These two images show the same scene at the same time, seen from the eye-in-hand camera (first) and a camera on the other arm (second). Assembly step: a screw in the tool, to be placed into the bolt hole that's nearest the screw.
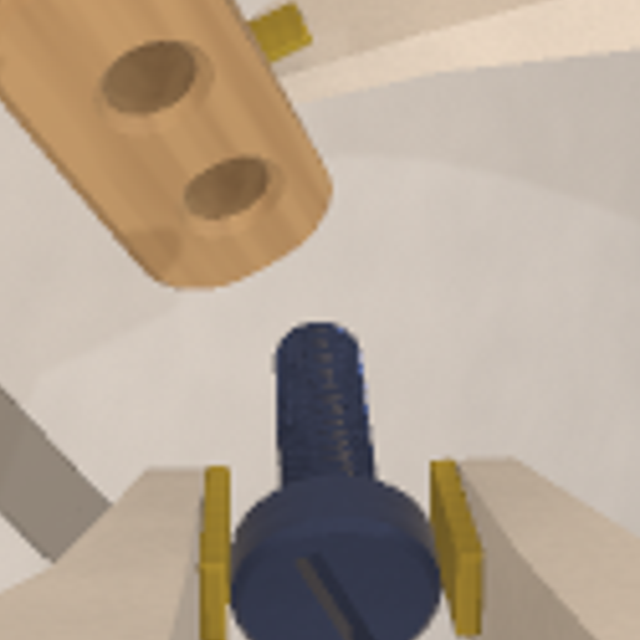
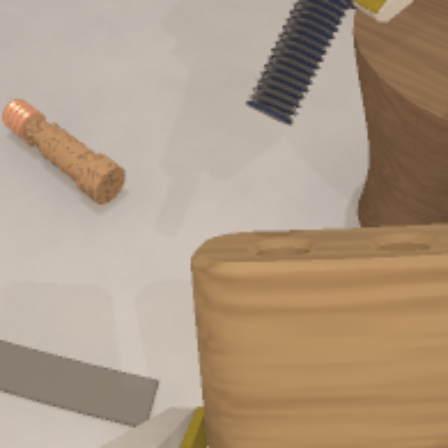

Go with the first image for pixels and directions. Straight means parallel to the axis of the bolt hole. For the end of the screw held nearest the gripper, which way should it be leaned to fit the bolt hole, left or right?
right
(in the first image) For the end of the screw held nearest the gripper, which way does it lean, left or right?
left
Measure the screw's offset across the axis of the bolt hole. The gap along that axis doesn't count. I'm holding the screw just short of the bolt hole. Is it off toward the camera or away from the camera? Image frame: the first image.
It's off away from the camera.
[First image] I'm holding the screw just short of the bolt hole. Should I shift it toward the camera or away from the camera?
I should shift it toward the camera.
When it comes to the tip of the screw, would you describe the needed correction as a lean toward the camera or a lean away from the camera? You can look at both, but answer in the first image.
Toward
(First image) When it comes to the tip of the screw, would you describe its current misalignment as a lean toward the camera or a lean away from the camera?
Away
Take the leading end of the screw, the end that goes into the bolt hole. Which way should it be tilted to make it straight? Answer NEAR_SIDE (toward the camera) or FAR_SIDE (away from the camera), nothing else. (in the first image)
NEAR_SIDE
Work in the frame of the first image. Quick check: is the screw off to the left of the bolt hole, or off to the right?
It's off to the right.
